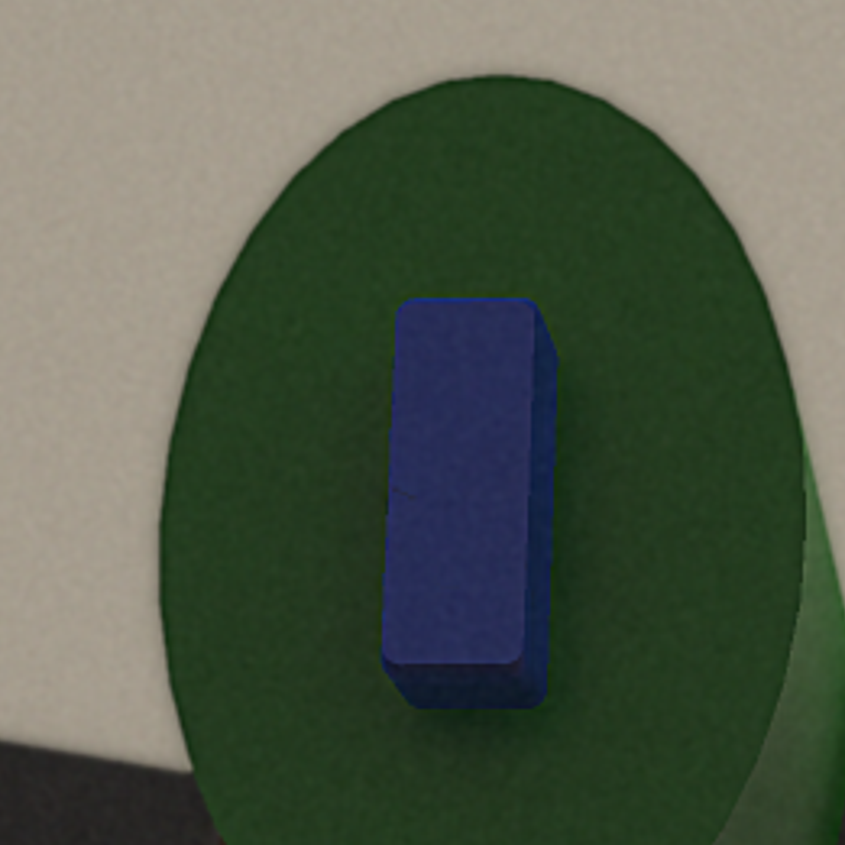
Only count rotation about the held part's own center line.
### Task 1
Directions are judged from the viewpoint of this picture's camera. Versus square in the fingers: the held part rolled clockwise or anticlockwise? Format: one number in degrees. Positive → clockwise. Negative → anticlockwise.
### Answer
-10
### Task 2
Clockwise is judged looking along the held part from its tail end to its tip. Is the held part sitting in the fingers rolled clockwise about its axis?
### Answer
yes
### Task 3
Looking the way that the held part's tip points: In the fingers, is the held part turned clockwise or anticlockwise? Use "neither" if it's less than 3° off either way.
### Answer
clockwise
